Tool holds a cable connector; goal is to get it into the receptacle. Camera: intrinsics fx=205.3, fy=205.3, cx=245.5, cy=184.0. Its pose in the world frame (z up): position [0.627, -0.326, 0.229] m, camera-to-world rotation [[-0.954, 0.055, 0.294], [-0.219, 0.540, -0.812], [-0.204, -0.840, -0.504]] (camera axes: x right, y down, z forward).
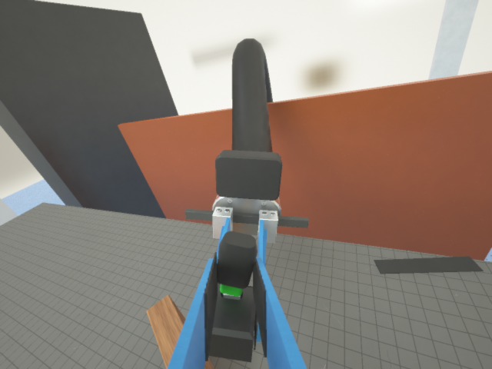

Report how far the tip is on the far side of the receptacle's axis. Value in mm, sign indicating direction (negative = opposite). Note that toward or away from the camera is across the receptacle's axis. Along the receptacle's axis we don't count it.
-0.4

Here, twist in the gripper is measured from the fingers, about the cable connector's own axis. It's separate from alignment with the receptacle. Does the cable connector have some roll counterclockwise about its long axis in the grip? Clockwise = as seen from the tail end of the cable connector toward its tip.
no

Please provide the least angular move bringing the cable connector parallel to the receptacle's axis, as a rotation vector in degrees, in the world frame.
[0, 7, 0]

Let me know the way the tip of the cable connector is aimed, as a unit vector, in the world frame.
[0.34, 0.00, -0.94]

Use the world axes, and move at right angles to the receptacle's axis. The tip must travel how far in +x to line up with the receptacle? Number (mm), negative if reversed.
-0.3

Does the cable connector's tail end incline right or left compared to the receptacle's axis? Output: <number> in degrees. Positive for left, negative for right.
-6

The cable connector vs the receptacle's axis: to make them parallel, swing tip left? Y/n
no

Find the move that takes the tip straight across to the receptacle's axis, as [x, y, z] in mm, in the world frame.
[-0.3, -0.5, -0.1]

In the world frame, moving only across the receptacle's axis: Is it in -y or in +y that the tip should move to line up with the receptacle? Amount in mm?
0.5 mm -y
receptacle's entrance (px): (231, 293)
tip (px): (230, 290)
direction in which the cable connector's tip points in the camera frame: [-0.13, 0.81, 0.57]
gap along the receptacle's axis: 4.2 mm
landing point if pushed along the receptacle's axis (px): (231, 294)
